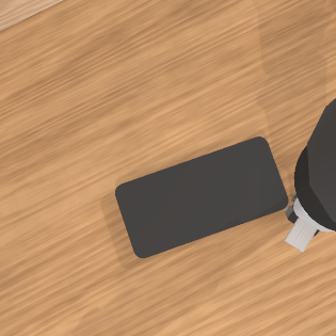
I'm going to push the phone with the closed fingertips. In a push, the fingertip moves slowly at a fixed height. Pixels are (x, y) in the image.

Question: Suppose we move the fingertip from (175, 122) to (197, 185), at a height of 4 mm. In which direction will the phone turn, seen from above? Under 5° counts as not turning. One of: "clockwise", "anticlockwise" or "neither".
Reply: neither
